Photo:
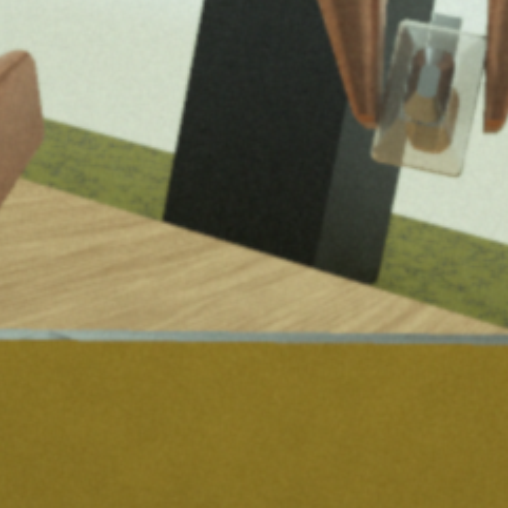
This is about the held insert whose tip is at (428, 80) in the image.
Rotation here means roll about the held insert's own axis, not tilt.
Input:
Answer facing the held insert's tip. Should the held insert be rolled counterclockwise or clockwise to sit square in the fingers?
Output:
Counterclockwise
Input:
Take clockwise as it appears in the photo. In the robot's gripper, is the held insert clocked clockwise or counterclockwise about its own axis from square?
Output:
Clockwise
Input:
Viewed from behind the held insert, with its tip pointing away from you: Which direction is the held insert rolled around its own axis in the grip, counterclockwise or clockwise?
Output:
Counterclockwise
